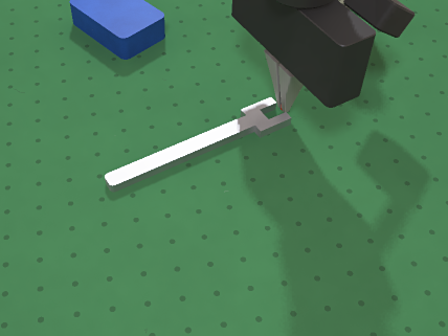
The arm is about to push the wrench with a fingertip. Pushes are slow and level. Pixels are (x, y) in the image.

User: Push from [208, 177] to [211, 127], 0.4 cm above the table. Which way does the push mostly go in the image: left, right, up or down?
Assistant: up

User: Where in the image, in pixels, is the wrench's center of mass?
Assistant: [206, 142]

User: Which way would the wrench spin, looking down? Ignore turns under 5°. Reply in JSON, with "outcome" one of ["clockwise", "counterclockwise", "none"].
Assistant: {"outcome": "none"}
